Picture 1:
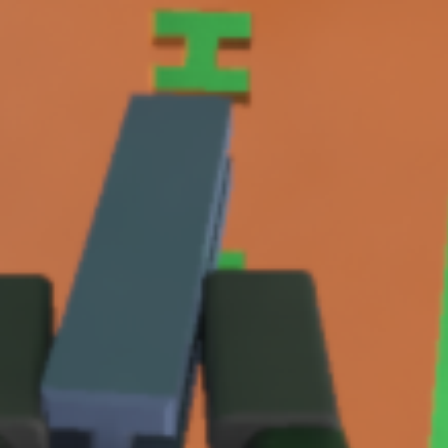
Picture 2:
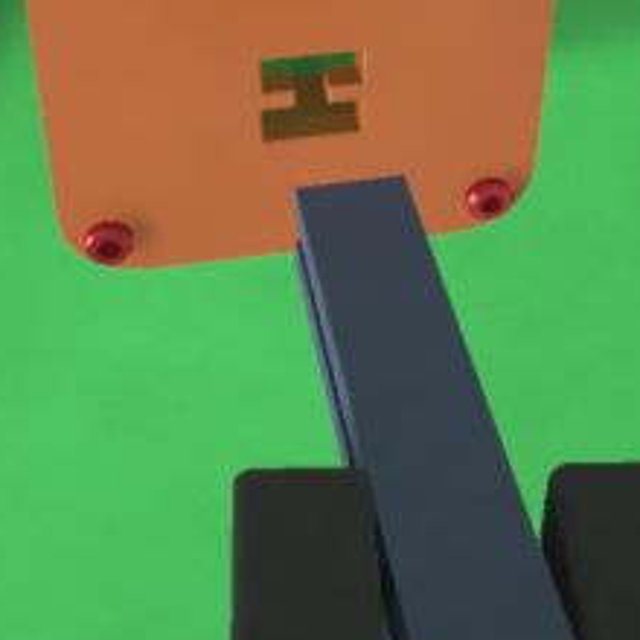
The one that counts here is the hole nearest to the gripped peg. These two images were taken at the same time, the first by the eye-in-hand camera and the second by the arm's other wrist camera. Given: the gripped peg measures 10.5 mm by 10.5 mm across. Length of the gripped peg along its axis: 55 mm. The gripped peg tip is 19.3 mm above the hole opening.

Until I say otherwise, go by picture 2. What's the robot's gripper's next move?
It's lined up and straight, so guide it straight in.
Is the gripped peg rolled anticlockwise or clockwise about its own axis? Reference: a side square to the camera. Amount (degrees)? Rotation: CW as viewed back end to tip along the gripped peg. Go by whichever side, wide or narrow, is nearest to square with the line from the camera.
Clockwise, 13°
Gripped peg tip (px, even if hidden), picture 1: (182, 137)
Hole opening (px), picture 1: (199, 58)
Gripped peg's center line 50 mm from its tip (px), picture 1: (115, 417)
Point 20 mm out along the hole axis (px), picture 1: (181, 138)
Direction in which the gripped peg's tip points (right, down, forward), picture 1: [0.14, -0.50, 0.86]
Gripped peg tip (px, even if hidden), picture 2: (347, 217)
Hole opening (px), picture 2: (312, 97)
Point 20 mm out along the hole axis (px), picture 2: (349, 224)
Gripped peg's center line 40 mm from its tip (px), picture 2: (463, 607)
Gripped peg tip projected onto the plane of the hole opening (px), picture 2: (313, 95)
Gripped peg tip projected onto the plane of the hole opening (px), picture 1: (199, 60)
